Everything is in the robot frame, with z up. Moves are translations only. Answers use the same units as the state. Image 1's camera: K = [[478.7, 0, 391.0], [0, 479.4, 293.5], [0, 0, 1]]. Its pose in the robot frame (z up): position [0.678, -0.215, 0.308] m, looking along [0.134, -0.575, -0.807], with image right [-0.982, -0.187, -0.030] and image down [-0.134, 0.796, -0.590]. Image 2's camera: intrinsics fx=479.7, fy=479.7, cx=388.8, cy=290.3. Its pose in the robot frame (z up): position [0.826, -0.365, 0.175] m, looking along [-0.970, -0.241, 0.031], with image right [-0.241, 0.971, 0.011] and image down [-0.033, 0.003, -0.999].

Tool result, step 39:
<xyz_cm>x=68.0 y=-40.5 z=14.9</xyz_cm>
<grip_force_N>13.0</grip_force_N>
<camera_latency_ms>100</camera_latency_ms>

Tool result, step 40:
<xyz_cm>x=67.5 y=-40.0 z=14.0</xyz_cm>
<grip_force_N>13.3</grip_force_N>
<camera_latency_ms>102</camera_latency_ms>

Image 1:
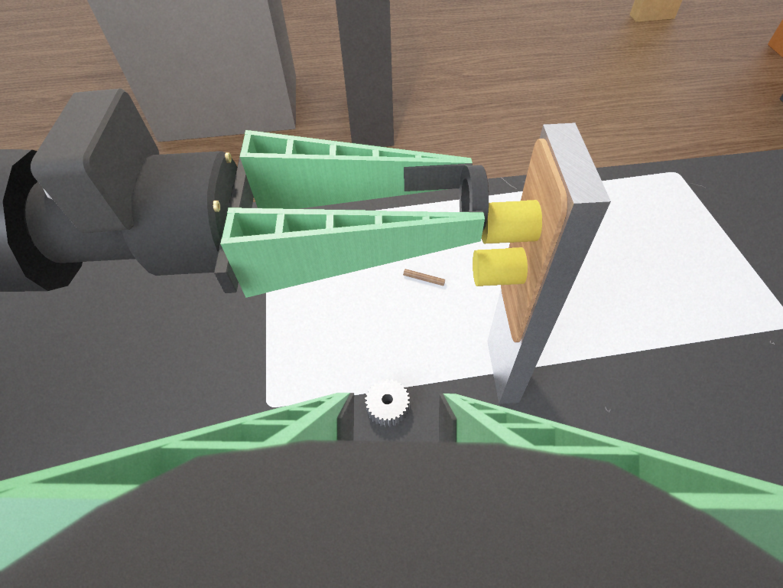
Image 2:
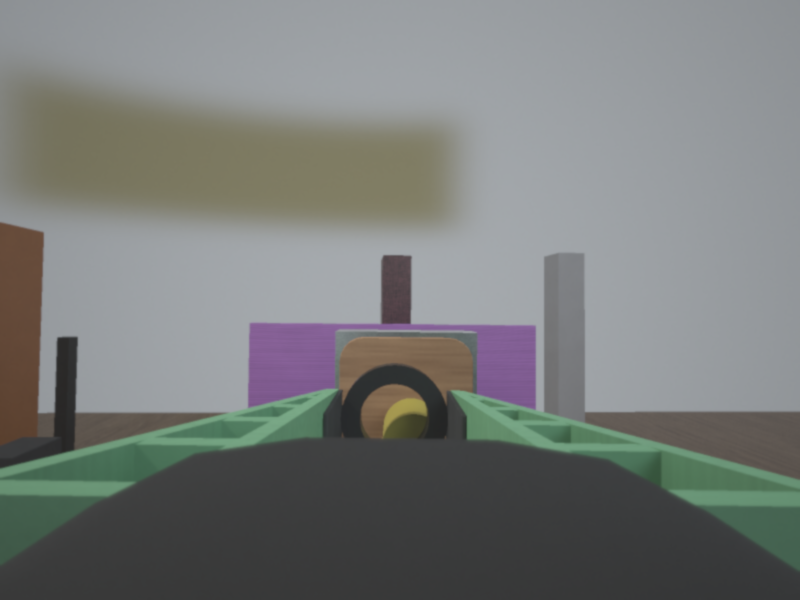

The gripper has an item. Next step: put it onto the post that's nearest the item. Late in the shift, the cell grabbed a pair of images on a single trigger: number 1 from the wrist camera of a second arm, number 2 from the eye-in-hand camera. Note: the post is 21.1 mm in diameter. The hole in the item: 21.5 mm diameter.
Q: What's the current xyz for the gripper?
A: x=67.5 y=-40.0 z=14.0
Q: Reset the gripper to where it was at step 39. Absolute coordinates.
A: x=68.0 y=-40.5 z=14.9
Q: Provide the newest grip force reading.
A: 13.3 N
